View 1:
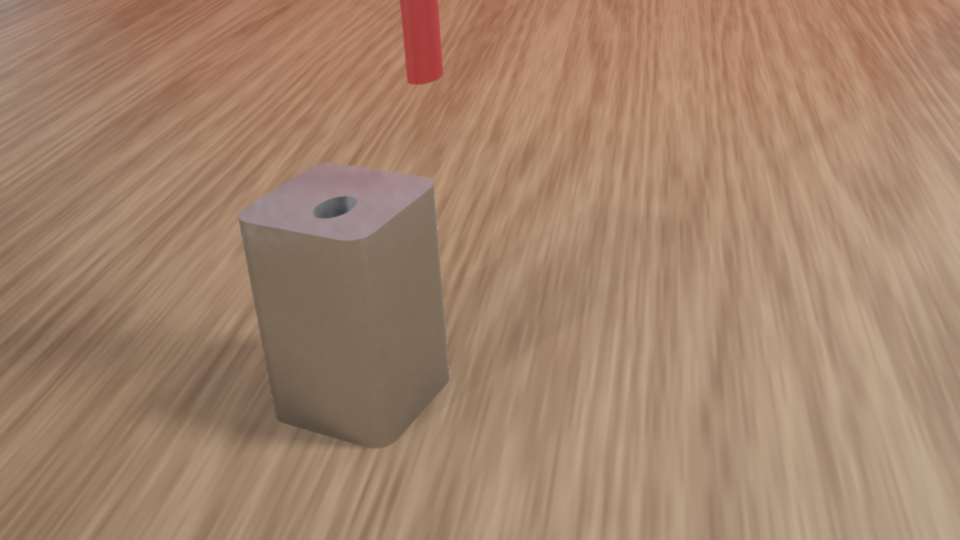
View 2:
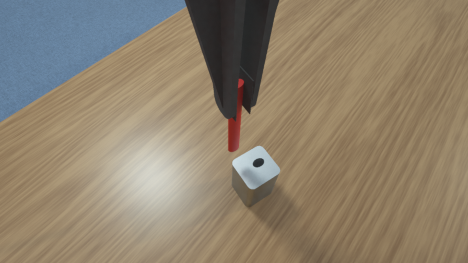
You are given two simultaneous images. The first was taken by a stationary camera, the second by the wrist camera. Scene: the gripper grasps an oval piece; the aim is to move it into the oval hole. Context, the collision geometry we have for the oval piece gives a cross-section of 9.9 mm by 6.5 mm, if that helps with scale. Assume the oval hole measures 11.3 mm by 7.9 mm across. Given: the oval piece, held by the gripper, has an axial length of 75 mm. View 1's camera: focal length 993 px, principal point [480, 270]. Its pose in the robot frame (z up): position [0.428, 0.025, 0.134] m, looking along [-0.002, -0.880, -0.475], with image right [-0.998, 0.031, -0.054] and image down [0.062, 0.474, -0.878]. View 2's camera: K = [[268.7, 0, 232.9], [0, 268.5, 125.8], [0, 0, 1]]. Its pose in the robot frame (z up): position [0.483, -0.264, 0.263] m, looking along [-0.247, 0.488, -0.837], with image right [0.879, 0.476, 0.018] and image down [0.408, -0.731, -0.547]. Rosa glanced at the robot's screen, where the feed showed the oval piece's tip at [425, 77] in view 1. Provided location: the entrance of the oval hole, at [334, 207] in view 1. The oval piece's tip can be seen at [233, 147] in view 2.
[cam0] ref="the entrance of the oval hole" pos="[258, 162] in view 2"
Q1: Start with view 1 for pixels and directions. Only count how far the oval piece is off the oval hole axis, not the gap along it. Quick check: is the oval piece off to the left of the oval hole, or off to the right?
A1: It's off to the right.
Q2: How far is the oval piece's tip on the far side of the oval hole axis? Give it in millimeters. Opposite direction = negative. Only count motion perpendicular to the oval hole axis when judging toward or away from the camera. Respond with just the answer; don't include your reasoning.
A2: 7.0
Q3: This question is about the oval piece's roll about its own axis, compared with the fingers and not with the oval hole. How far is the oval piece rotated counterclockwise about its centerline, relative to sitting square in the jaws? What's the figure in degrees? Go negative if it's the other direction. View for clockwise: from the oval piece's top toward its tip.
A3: 2
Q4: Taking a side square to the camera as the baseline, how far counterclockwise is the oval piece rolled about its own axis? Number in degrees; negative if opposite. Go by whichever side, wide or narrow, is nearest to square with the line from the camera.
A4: -29
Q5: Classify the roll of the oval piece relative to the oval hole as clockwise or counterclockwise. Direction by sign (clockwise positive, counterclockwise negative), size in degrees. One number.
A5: -2
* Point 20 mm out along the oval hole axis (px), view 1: [322, 114]
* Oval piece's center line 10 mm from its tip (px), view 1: [421, 28]
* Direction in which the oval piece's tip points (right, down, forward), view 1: [0.05, 0.88, 0.47]
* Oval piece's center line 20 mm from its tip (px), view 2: [234, 134]
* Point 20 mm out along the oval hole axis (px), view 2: [260, 152]
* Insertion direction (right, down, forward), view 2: [-0.02, 0.55, 0.84]
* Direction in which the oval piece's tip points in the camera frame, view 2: [-0.02, 0.55, 0.84]
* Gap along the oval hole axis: 23.4 mm
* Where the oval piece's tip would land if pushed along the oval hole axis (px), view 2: [233, 160]
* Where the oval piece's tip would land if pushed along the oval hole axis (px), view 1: [434, 183]
